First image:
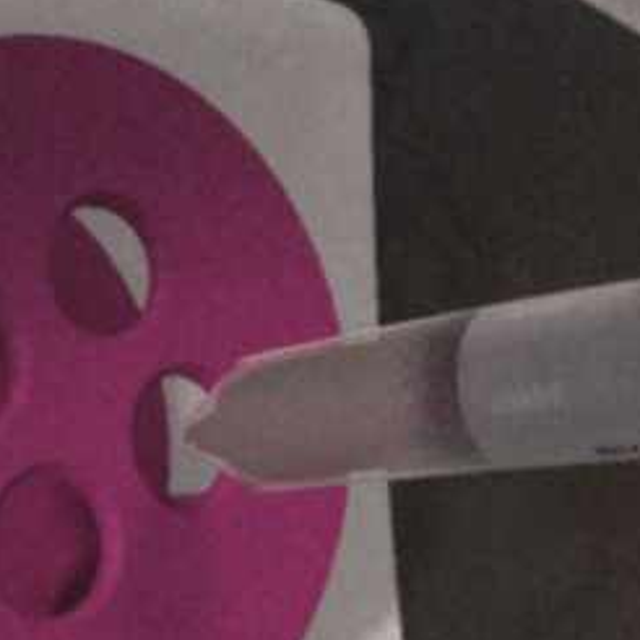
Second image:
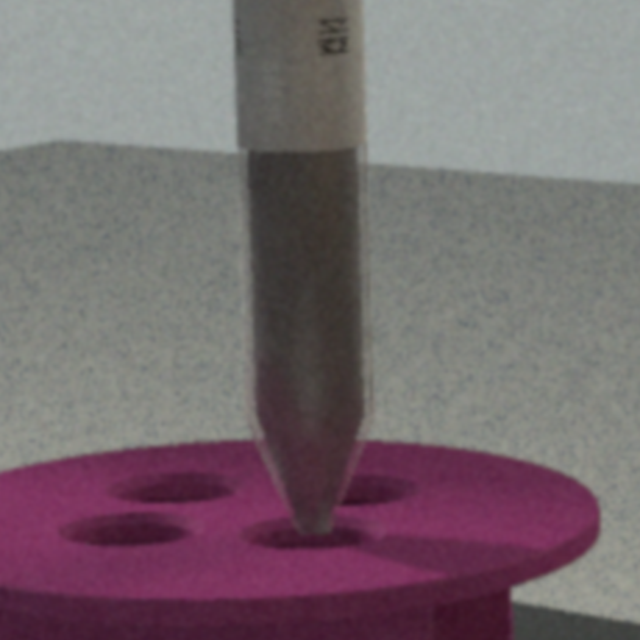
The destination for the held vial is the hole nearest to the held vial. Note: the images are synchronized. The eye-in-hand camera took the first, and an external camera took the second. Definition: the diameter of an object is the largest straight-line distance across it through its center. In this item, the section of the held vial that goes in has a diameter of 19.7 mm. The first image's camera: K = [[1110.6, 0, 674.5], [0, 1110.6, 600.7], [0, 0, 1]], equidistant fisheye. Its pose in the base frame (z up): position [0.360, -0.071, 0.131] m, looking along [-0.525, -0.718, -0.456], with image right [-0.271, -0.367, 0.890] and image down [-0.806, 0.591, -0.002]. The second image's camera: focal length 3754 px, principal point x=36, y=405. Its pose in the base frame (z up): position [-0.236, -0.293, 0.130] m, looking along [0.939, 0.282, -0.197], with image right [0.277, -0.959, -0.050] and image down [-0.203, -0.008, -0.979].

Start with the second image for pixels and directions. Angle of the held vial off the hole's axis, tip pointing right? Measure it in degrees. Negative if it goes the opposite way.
-0.3
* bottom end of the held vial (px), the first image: x=190, y=436
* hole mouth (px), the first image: x=189, y=437
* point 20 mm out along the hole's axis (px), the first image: x=275, y=423
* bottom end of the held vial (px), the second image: x=313, y=531
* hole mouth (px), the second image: x=312, y=532
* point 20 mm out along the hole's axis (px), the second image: x=308, y=405
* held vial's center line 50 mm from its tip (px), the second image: x=304, y=211
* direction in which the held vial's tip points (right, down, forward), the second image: [0.04, 0.98, 0.20]
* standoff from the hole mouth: 0.2 mm
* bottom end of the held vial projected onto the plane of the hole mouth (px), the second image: x=313, y=532
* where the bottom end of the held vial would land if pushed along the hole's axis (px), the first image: x=190, y=436
